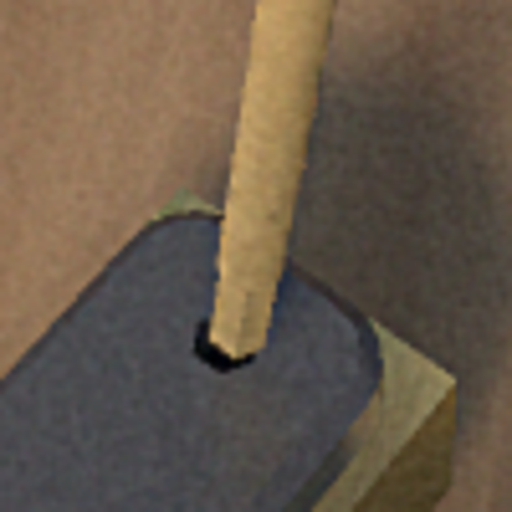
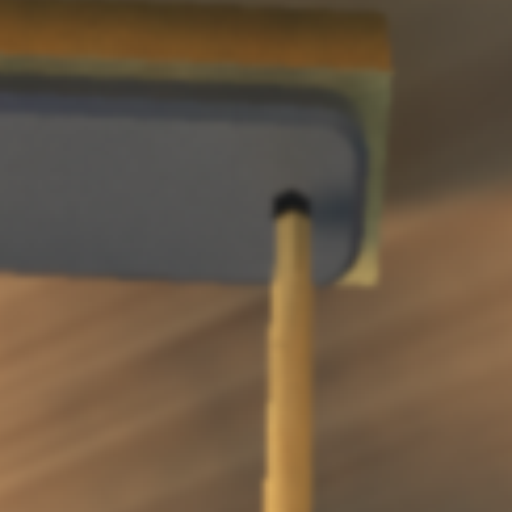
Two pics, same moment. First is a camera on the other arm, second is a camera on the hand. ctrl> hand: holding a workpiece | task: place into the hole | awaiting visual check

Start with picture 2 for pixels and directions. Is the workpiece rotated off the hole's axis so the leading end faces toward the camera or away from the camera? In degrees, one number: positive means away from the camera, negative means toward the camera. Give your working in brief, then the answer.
If it were straight, the workpiece would be seen about 25° from end-on
It's seen about 33° from end-on
Its back end leans 33 - 25 = 8° away from the camera, so its leading end points toward the camera
So: -8
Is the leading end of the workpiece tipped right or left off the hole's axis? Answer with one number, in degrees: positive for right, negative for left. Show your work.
Leading end at (293, 227)
30 mm back along its center line: (290, 425)
If it were straight, that would be at (293, 385)
The difference has a component of 3.4 px left
At about 11.78 px/mm, that's 3.4 / 11.78 = 0.3 mm
Its back end leans asin(0.3 / 30) = 1° that way, so its leading end points right
So: +1
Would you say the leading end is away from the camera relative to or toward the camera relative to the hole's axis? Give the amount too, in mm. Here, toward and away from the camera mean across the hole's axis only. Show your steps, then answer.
Picture 2: leading end at (293, 227), hole at (291, 209)
Picture 1: leading end at (238, 330), hole at (225, 342)
Let g be the gap along the axis, d the offset away from picture 2's camera, and s the offset to the right in picture 2
s ≈ 0.2 mm
In picture 2 it looks 1.7 mm out along the axis: 0.42 g + 0.91 d = 1.7
In picture 1 it looks 0.6 mm out along the axis: 0.45 g - 0.59 d + 0.67 s = 0.6
Solving: g = 2.2 mm, d = 0.9 mm
So: Away, 0.9 mm
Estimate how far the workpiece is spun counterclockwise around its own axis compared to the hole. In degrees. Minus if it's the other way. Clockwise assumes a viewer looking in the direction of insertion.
+1
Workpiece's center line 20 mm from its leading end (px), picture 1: (264, 186)
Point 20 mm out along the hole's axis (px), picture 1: (211, 171)
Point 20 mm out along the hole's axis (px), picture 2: (291, 307)
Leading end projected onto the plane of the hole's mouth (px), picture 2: (293, 217)
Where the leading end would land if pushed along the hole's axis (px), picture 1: (240, 347)
